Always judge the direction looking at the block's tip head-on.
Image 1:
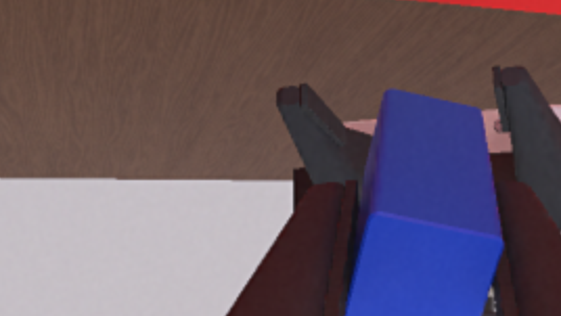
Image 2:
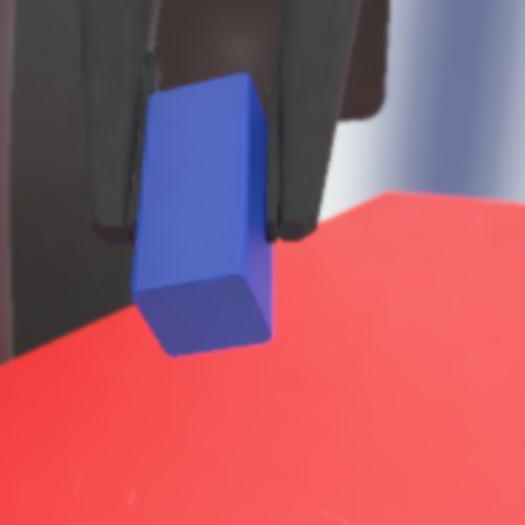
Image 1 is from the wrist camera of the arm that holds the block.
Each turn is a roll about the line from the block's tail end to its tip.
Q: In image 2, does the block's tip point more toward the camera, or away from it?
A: Toward

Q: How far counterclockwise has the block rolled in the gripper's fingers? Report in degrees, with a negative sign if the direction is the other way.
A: 13.8

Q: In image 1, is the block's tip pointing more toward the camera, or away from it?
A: Away
